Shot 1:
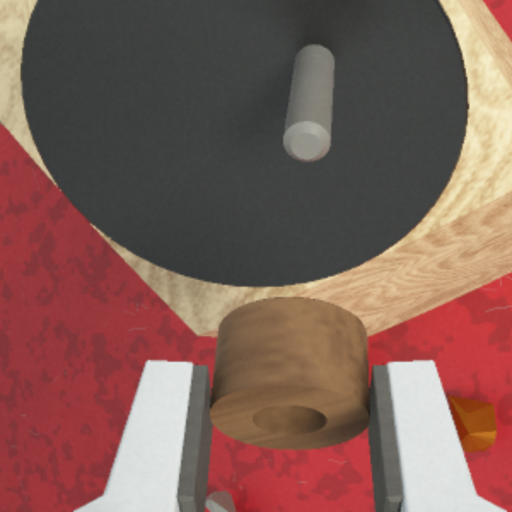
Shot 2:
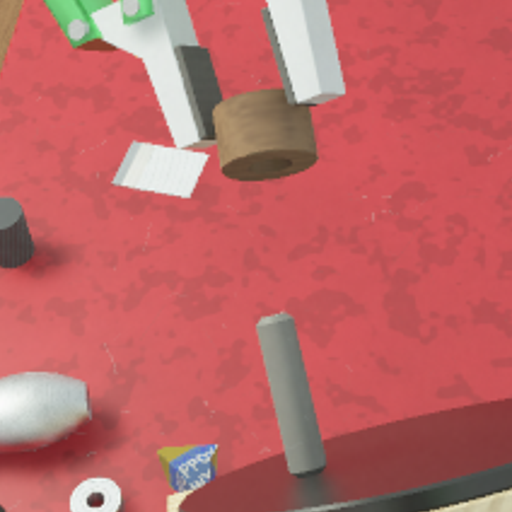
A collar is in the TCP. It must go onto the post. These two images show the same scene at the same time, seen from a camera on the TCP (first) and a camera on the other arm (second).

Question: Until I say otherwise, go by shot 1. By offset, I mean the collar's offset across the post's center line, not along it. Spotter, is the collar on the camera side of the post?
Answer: No
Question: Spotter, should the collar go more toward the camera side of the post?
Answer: Yes
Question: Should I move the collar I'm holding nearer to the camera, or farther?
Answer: I should move it nearer.
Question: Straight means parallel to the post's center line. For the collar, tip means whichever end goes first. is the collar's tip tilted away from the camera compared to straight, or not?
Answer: no
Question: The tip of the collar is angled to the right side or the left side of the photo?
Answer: It is angled to the left side.
